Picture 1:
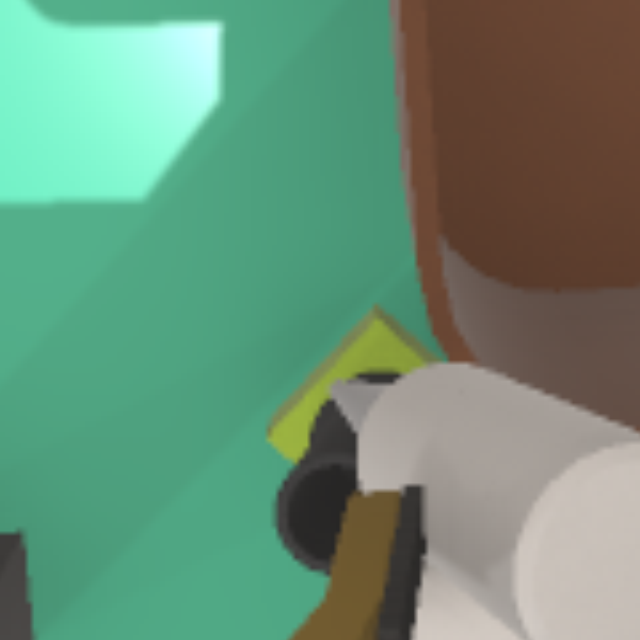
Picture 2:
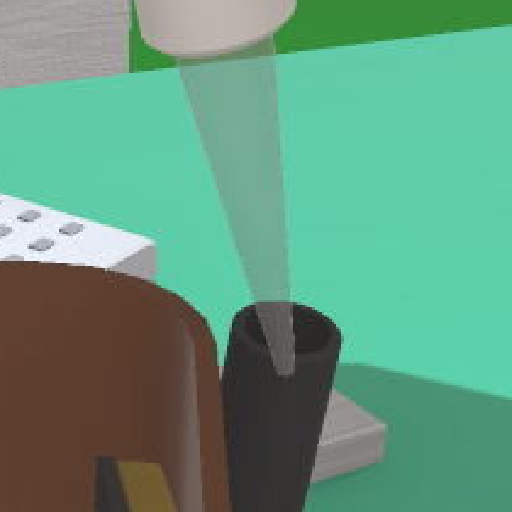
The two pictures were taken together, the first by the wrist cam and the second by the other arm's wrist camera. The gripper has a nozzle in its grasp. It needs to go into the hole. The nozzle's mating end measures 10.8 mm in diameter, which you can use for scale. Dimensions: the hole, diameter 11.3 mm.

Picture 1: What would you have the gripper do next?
Swing the nozzle's back end 18 degrees left, pivoting on its tip. Shift the nozzle 0.8 mm left and 14.5 mm down in the image. Then push it straight in.
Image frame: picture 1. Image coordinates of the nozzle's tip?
(338, 389)
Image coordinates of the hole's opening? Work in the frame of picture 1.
(337, 514)
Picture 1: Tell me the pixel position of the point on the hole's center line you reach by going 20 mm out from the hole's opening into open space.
(314, 554)
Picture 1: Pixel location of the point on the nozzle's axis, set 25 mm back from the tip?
(392, 421)
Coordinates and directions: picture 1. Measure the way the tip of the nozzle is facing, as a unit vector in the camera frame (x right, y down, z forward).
[-0.31, -0.12, 0.94]
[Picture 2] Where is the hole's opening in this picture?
(287, 329)
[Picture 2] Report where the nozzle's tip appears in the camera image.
(286, 370)
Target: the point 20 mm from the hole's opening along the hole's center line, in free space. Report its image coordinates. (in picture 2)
(315, 192)
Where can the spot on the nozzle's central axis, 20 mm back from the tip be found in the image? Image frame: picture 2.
(258, 228)
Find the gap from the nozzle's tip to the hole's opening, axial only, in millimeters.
3.4 mm
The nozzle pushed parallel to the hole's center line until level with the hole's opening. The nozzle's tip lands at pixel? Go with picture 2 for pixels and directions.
(281, 393)
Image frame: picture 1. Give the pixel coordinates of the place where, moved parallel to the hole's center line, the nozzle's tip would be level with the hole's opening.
(342, 385)
